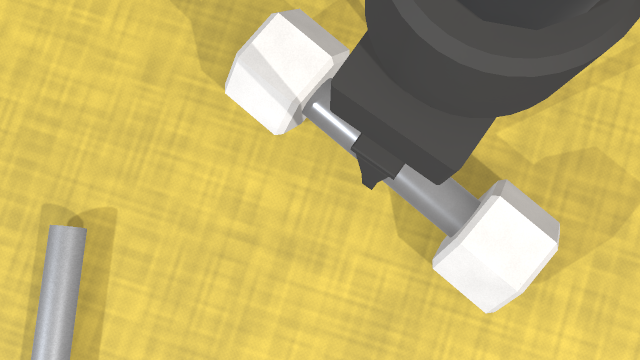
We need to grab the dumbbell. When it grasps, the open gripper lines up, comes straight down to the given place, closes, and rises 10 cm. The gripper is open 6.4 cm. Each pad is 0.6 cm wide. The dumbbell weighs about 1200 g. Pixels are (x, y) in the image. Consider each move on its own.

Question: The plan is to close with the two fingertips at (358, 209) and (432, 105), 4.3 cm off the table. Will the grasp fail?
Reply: Yes

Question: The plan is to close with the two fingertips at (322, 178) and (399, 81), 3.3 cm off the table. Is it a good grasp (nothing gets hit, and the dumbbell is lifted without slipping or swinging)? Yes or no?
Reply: No
